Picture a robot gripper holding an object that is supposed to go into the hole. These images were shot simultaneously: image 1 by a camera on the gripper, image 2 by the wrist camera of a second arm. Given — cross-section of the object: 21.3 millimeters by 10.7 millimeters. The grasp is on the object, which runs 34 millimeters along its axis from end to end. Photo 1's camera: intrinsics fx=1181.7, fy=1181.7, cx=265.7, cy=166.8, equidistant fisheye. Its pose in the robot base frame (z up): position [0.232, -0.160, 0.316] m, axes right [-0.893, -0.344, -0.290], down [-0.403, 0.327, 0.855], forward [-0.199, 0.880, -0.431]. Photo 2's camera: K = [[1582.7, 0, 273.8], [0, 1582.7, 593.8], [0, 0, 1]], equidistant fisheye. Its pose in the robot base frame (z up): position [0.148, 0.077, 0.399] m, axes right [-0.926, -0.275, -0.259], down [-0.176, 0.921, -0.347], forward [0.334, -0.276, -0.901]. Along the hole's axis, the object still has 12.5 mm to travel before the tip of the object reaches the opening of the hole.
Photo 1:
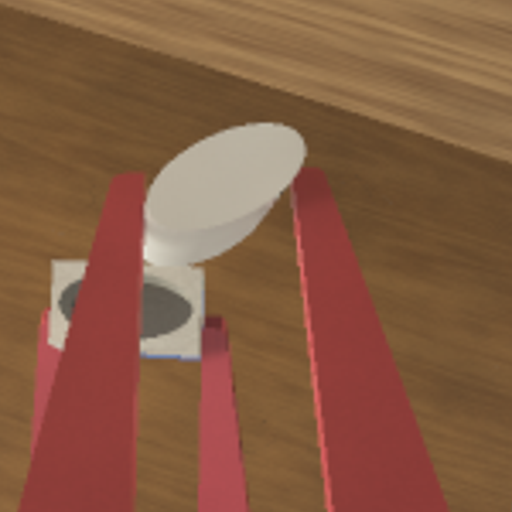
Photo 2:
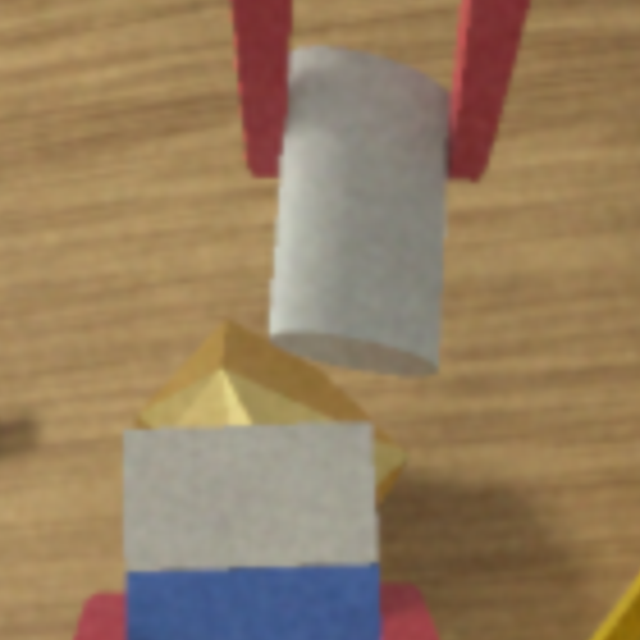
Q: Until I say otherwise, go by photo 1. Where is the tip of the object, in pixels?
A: (203, 222)

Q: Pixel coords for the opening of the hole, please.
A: (125, 305)

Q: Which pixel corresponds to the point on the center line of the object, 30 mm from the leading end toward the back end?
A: (223, 182)

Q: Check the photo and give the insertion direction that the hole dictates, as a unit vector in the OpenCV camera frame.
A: [-0.03, 0.22, 0.97]

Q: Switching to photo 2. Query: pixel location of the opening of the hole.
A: (247, 442)

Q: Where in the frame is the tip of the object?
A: (355, 354)

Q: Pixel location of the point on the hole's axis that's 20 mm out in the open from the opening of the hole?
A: (241, 256)

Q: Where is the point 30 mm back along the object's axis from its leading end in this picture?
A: (369, 109)

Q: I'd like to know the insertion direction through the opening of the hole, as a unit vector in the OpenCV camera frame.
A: [0.03, 0.99, -0.15]

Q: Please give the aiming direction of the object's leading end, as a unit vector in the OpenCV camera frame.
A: [-0.07, 0.99, -0.14]

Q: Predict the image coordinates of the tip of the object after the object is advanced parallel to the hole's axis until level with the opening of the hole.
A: (360, 465)

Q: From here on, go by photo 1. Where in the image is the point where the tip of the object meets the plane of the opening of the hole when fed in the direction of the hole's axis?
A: (205, 236)

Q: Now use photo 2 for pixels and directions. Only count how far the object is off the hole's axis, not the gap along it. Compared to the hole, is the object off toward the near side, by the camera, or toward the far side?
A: Toward the far side, 12 mm.

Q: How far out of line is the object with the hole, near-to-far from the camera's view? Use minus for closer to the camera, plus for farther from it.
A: +12 mm

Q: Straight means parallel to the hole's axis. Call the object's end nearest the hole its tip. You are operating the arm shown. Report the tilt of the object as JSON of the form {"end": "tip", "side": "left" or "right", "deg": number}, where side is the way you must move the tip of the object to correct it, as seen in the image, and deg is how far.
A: {"end": "tip", "side": "right", "deg": 5.9}

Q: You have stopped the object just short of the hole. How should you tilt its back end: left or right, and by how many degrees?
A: Left, 5.9°

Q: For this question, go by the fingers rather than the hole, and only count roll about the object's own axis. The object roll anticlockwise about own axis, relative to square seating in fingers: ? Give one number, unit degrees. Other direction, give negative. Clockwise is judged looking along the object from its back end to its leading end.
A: 25.2

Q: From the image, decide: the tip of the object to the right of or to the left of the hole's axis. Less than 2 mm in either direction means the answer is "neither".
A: right

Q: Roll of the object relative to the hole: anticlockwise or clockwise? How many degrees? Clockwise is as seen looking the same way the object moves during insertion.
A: anticlockwise, 29.9°
